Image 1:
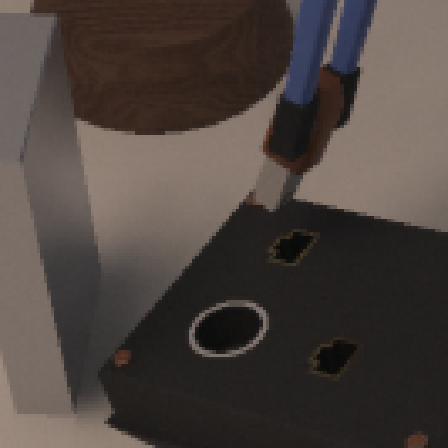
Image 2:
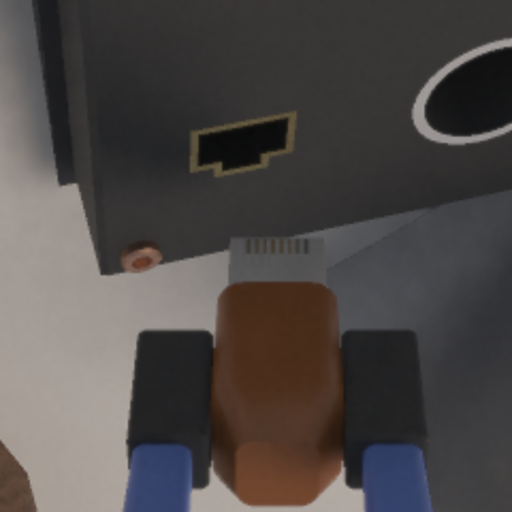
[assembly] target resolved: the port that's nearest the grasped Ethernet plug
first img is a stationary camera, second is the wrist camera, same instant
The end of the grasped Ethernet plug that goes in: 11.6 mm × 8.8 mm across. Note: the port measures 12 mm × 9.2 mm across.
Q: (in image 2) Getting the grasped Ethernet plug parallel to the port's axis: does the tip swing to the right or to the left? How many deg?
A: 10° left
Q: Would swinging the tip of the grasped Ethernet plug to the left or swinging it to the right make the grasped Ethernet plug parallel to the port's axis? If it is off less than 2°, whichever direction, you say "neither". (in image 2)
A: Left
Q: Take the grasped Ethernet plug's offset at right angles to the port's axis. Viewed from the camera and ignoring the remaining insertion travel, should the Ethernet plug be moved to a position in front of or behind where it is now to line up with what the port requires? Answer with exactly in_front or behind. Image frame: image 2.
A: in_front
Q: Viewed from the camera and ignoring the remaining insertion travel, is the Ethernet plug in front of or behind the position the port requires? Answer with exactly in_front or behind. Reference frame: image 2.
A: behind
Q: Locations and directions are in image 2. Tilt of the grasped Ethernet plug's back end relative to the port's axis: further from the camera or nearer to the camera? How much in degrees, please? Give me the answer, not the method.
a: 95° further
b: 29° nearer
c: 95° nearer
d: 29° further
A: b
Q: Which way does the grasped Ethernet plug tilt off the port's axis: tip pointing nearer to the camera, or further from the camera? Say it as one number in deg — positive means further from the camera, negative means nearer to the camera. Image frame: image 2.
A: 29
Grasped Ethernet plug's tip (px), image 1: (274, 198)
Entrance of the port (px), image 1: (294, 247)
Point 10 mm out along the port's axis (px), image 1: (286, 219)
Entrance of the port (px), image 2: (242, 141)
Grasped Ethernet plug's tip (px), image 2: (277, 259)
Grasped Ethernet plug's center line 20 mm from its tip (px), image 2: (277, 355)
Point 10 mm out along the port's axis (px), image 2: (263, 204)
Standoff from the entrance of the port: 17 mm
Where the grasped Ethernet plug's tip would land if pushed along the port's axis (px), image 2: (241, 152)
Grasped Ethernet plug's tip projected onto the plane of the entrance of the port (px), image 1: (287, 245)
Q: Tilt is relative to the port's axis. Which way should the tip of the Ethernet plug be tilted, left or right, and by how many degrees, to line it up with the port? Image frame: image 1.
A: Right, 30 degrees
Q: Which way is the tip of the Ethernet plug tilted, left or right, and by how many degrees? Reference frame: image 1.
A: Left, 30 degrees
